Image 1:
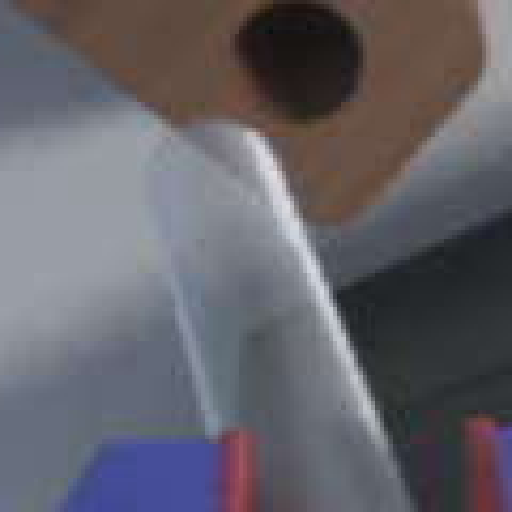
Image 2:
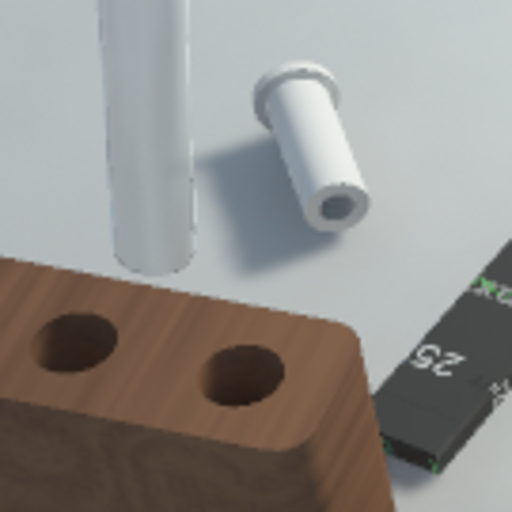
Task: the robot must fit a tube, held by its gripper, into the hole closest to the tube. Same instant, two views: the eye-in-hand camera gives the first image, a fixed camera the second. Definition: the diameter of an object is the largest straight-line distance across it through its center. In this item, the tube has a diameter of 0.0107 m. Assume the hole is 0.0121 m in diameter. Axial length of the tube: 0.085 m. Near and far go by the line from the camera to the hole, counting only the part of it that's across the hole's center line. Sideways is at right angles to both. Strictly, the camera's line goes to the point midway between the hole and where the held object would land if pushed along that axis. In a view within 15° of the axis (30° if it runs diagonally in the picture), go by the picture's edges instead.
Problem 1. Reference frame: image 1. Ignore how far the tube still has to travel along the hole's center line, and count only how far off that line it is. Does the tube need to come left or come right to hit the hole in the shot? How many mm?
Right, 6.8 mm

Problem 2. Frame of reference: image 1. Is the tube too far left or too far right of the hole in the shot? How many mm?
Left, 6.8 mm

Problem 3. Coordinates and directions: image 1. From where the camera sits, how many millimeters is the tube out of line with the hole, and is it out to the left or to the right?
6.8 mm, to the left

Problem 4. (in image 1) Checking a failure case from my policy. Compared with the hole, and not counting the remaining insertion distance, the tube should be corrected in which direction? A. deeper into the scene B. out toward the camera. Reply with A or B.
B

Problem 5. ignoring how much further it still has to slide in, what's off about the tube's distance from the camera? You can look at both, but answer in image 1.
it's too far

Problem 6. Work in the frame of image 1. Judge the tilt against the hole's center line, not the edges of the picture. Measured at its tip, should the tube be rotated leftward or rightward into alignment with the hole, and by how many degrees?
Rightward, 9°

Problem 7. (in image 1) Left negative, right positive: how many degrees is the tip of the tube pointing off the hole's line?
-9°

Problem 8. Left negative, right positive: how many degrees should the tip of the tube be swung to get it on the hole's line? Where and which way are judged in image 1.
9°
